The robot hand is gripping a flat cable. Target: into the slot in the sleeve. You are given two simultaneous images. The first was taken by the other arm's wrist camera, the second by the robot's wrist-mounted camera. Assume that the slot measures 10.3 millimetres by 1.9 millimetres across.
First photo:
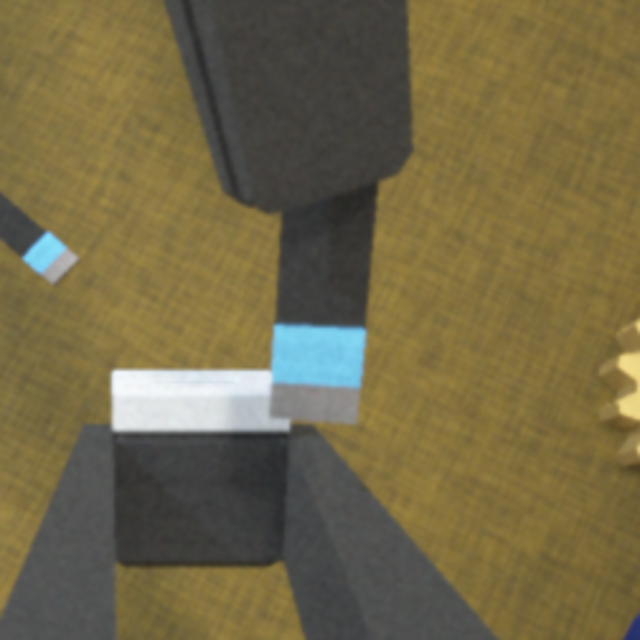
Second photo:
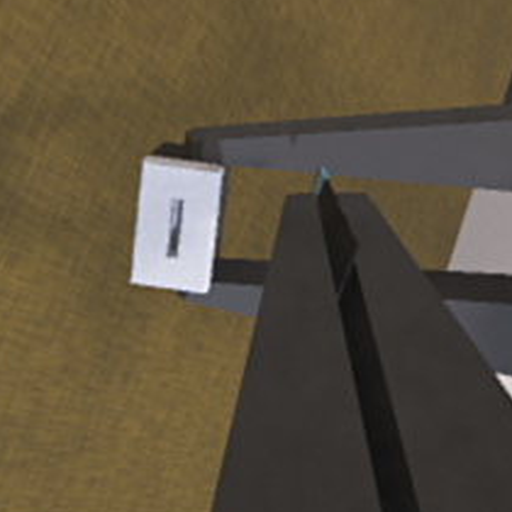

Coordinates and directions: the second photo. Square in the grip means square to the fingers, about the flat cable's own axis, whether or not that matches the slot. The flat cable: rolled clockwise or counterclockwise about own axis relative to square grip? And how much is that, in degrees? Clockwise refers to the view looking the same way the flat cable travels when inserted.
21° clockwise
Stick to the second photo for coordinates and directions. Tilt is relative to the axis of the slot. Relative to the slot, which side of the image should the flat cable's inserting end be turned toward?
Right
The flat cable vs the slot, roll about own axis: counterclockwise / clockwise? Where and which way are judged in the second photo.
Clockwise
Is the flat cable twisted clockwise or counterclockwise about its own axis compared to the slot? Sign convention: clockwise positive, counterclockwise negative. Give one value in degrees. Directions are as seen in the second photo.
13
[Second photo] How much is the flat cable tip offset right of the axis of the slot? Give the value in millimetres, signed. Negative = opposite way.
23
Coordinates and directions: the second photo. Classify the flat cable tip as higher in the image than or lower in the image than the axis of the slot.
Higher
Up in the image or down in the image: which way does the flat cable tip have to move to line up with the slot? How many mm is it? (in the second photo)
7 mm down
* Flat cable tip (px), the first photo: (312, 420)
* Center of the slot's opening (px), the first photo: (196, 379)
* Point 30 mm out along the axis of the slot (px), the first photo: (202, 139)
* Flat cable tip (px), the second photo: (311, 190)
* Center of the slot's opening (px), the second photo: (174, 228)
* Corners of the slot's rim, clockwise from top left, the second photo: (172, 198), (183, 199), (176, 257), (165, 255)
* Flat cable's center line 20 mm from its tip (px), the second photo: (322, 219)
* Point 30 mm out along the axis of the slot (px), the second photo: (139, 282)
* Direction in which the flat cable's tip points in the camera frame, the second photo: [0.00, -0.20, 0.98]
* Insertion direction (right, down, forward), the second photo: [0.08, -0.18, 0.98]
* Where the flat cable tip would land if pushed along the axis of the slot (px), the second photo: (311, 189)
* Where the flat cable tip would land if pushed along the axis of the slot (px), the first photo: (312, 422)
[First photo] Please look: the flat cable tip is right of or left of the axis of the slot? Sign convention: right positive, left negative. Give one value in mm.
13
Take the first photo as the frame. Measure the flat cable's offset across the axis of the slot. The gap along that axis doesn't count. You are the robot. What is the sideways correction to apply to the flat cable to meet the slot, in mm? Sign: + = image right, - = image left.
-13 mm
